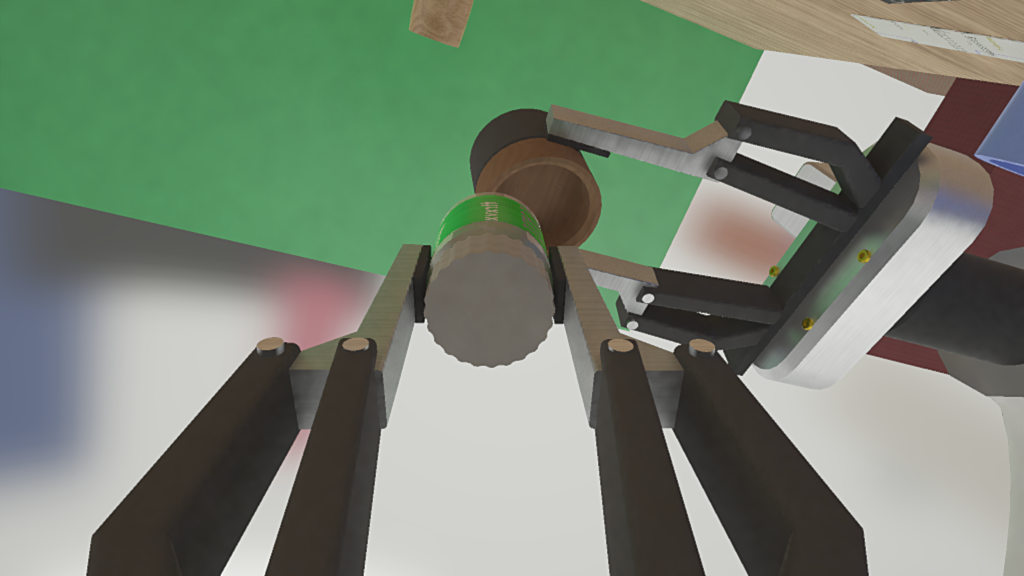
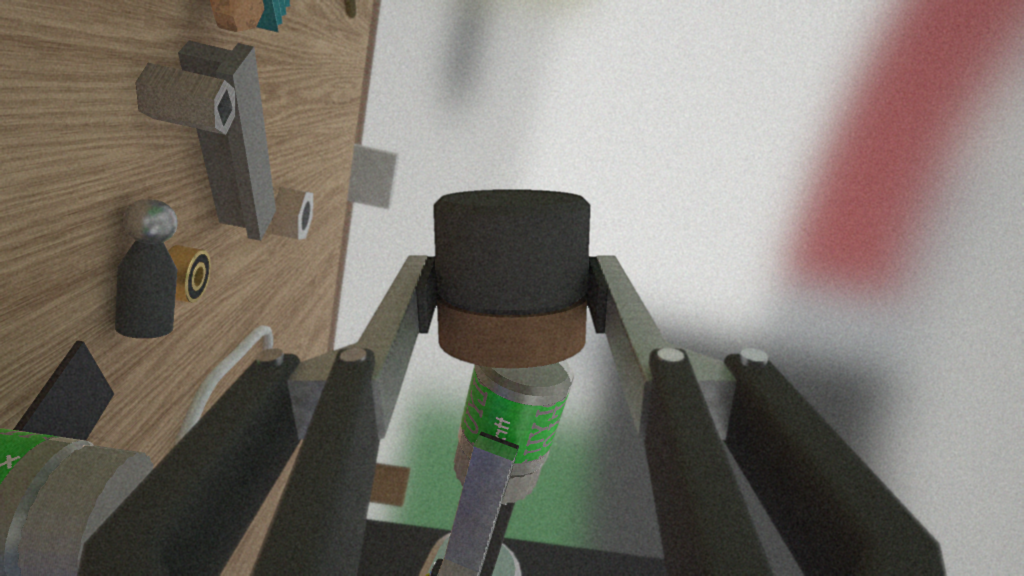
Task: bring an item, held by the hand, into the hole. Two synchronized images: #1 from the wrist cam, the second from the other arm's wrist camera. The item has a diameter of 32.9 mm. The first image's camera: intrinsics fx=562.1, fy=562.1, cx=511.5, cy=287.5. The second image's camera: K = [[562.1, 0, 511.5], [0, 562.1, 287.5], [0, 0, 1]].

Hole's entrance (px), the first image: [541, 213]
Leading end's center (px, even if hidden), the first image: [490, 240]
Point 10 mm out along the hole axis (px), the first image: [546, 230]
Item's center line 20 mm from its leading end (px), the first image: [490, 265]
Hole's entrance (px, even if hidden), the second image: [511, 338]
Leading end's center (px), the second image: [527, 359]
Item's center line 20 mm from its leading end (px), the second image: [513, 406]
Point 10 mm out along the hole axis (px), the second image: [511, 369]
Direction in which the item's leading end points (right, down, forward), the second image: [0.22, -0.87, -0.43]
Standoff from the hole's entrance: 14.5 mm
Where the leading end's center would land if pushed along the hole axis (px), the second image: [527, 317]
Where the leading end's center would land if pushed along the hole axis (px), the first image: [485, 216]
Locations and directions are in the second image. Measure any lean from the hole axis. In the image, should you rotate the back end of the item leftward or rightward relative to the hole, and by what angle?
Rightward, 13°
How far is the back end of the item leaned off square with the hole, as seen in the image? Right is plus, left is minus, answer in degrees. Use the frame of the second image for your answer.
-13°
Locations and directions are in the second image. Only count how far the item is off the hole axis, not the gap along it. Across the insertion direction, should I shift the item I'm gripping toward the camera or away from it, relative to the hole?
I should shift it toward the camera.
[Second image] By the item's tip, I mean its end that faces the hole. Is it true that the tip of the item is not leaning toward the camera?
No
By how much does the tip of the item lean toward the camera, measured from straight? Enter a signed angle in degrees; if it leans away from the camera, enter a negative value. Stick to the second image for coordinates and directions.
10°
